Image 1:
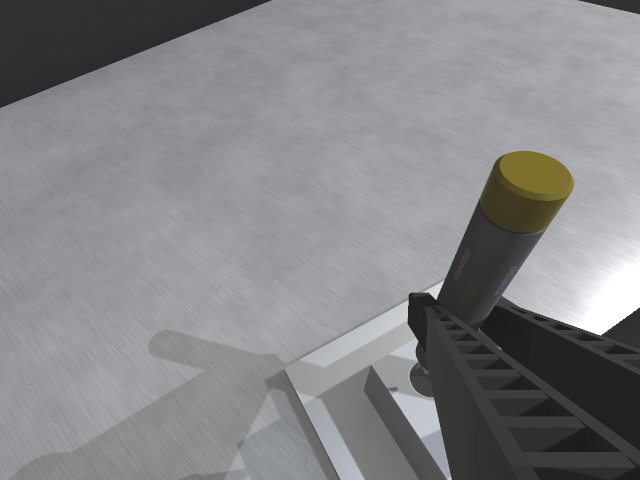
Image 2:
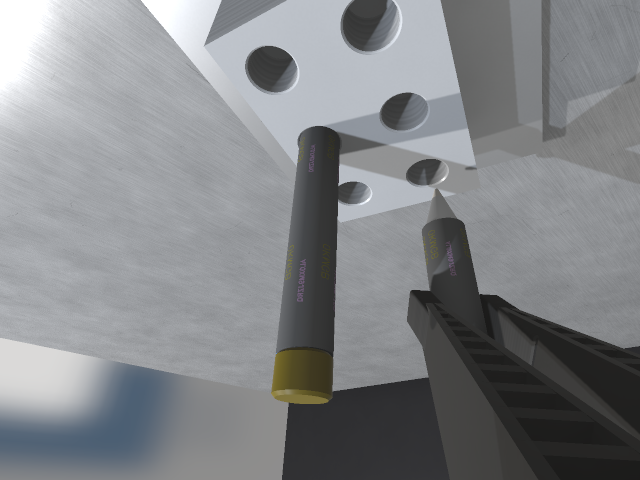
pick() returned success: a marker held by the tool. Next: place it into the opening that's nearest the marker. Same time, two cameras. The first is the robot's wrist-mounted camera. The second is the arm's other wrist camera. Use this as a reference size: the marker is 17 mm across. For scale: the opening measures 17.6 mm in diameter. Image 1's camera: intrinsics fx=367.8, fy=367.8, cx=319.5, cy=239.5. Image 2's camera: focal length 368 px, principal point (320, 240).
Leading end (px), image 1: (425, 372)
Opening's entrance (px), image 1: (427, 378)
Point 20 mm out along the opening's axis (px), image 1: (437, 363)
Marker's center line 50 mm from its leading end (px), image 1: (452, 323)
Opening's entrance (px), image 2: (427, 173)
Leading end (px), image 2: (436, 189)
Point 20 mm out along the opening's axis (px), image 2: (432, 208)
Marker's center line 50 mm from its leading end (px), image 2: (454, 295)
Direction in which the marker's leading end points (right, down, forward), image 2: [0.03, -0.85, 0.52]
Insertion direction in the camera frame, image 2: [0.05, -0.84, 0.54]
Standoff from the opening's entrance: 9.3 mm
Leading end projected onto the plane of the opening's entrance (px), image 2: (433, 174)
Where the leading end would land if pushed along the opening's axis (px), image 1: (421, 378)
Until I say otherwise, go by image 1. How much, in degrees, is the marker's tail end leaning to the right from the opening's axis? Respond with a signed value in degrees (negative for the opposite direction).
-1
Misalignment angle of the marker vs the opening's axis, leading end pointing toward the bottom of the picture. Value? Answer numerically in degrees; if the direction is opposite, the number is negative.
1
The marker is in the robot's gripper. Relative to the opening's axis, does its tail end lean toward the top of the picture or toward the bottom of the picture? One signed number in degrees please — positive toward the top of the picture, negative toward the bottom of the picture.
1
